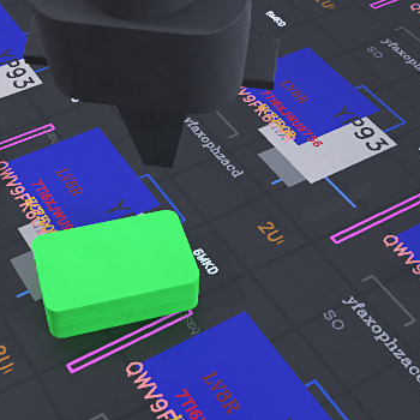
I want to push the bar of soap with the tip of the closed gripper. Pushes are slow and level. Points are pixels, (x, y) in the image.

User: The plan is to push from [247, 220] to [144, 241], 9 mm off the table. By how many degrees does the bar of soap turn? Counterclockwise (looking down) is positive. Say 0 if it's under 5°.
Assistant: 12
